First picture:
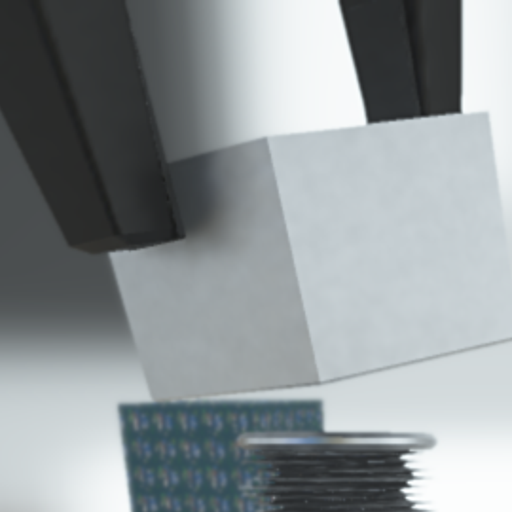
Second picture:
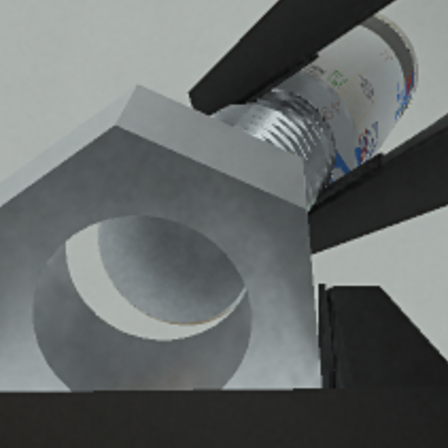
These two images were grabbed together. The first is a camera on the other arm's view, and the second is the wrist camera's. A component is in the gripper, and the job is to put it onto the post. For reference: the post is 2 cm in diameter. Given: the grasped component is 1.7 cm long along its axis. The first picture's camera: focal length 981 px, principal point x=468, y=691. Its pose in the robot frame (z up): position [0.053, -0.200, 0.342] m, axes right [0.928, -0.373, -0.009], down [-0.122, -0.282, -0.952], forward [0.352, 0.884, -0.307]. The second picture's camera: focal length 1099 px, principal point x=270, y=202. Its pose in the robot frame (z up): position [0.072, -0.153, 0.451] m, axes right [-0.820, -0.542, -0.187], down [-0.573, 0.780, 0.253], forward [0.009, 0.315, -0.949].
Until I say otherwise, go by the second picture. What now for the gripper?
Swing the component's back end 14 deg left, pivoting on its leading end. Shift the component 0.8 mm left and 1.7 mm down in the image. Then push it straight on.
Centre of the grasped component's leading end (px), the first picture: x=344, y=360
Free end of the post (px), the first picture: x=338, y=433
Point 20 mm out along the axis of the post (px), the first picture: x=332, y=209
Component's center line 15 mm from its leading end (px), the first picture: x=308, y=182
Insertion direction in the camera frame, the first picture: [0.00, 0.97, 0.24]
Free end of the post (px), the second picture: x=174, y=248
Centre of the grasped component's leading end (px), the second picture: x=160, y=253
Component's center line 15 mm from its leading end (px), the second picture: x=144, y=310
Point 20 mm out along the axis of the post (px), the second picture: x=105, y=315
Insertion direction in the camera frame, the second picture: [0.25, -0.28, 0.93]
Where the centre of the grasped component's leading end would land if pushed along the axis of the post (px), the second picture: x=180, y=234
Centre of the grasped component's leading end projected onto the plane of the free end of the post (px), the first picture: x=346, y=433
